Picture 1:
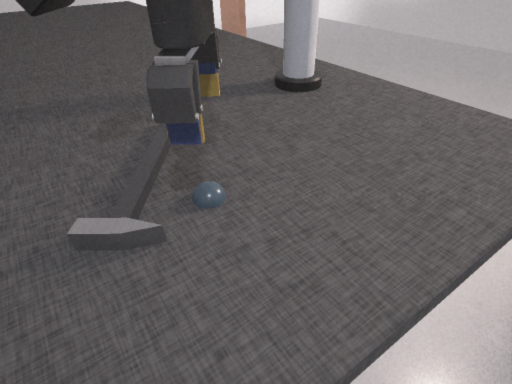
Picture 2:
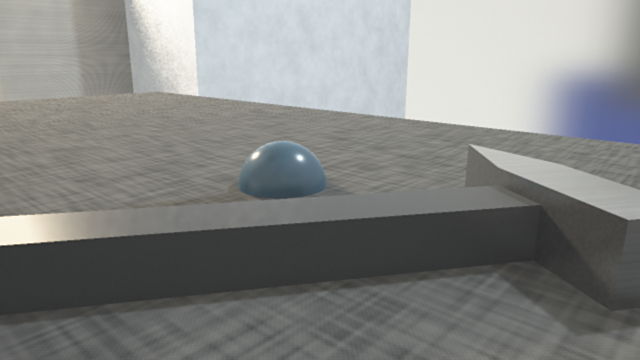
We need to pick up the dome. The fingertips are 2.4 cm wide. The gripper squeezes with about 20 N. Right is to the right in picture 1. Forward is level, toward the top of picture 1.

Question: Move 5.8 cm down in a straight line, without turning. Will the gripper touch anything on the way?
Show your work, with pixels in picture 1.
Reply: Path of the gripper's tip: (198, 115) to (205, 169)
Height above the table: 9.4 cm to 3.6 cm
Nothing is in the way.
Answer: No
